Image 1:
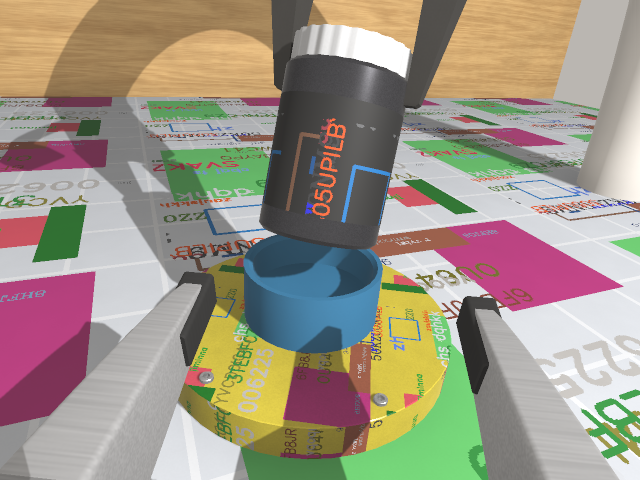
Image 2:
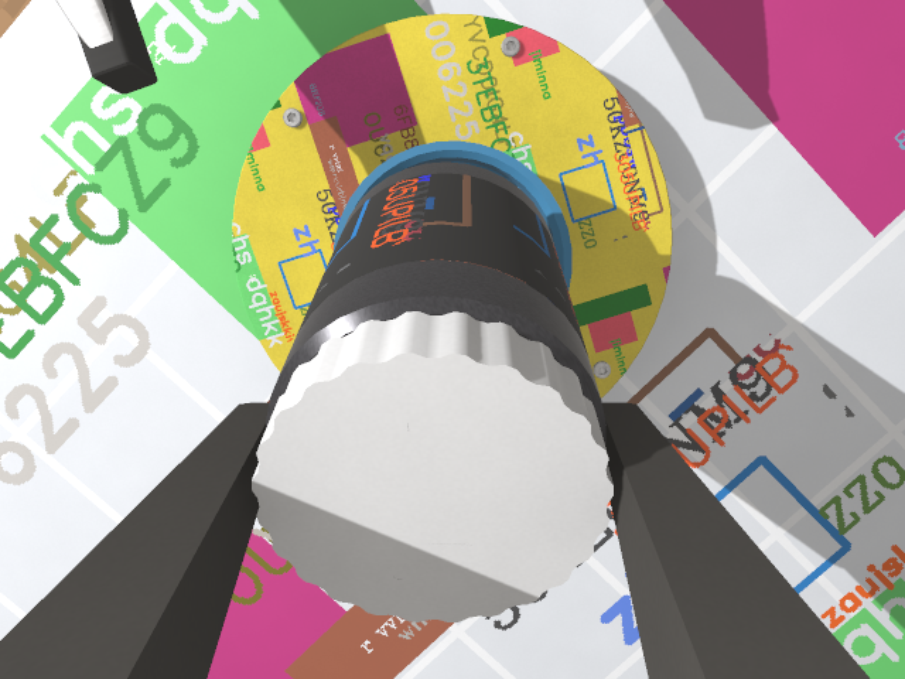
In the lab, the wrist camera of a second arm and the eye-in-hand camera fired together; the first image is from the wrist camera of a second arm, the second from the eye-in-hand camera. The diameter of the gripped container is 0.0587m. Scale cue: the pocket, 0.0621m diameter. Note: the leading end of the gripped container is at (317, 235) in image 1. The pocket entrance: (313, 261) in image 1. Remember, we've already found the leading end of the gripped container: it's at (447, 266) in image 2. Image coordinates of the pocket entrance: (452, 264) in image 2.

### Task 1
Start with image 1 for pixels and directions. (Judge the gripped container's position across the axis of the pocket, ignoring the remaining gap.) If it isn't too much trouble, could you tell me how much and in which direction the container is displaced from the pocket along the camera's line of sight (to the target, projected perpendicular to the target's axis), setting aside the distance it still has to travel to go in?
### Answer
1.1 mm toward the camera
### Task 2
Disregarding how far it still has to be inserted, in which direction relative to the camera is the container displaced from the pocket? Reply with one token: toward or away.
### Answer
toward
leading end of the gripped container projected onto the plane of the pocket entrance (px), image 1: (315, 262)
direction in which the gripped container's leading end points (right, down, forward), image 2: [0.00, -0.49, 0.87]
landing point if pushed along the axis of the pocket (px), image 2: (448, 261)
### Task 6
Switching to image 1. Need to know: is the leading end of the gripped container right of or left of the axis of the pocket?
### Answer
right
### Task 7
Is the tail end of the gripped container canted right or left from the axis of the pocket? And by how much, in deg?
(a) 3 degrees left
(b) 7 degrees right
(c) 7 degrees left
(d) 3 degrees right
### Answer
b
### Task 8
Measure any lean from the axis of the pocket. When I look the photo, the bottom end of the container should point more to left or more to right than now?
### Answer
right
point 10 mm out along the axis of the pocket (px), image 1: (314, 243)
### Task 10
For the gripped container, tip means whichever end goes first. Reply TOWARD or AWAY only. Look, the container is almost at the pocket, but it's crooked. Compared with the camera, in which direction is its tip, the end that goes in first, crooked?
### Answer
TOWARD
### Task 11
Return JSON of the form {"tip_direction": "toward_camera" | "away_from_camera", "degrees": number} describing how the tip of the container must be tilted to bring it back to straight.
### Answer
{"tip_direction": "away_from_camera", "degrees": 18}
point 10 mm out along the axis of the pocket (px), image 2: (451, 267)
